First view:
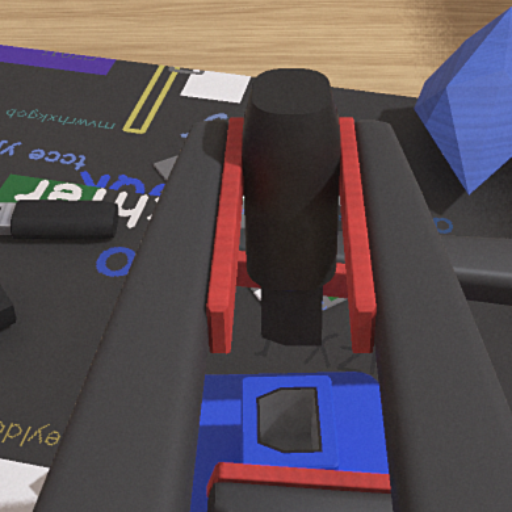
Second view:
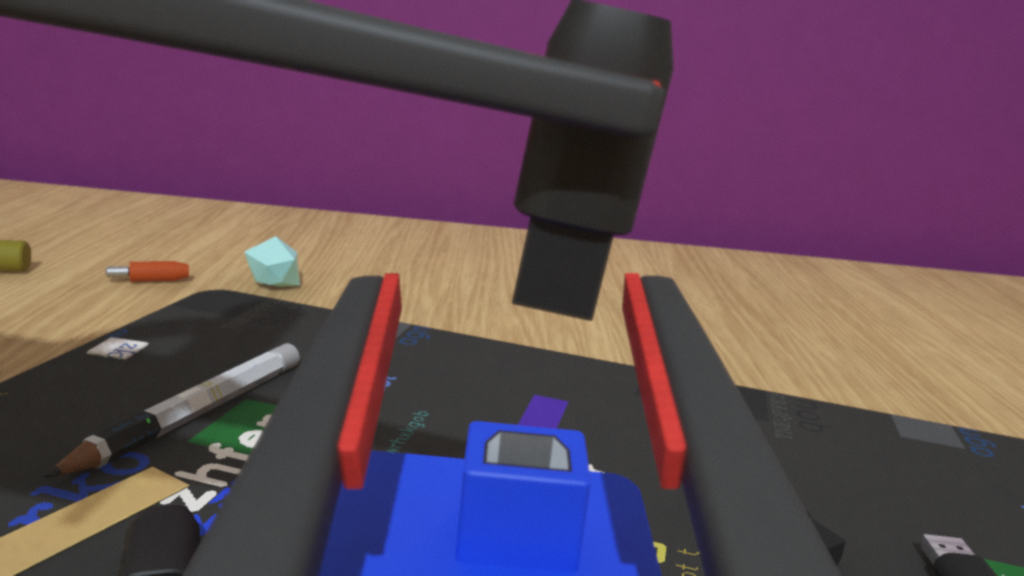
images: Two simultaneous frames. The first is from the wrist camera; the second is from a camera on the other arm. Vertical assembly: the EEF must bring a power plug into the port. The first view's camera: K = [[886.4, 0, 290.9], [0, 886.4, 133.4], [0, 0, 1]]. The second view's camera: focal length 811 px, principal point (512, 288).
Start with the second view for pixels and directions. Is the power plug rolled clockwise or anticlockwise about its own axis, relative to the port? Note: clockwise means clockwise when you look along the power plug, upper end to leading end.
Clockwise
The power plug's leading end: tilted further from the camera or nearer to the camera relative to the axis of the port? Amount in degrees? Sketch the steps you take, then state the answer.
Leading end at (552, 303)
30 mm back along its center line: (597, 107)
If it were straight, that would be at (576, 104)
The difference has a component of 0.5 px further from the camera
At about 0.6 px/mm, that's 0.5 / 0.6 = 0.8 mm
Its upper end leans asin(0.8 / 30) = 2° that way, so its leading end points nearer to the camera
So: Nearer, 2°
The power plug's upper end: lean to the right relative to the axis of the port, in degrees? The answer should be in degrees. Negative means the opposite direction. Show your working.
Leading end at (552, 303)
30 mm back along its center line: (597, 107)
If it were straight, that would be at (576, 104)
The difference has a component of 22.0 px to the right
At about 7.04 px/mm, that's 22.0 / 7.04 = 3.1 mm
Its upper end leans asin(3.1 / 30) = 6° that way, so its leading end points to the left
So: 6
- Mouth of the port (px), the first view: (288, 419)
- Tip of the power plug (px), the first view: (291, 320)
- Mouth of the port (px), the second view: (527, 449)
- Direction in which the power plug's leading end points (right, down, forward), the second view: [-0.20, 0.94, 0.28]
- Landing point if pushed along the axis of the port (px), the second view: (534, 450)
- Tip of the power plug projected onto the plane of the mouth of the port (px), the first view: (287, 413)
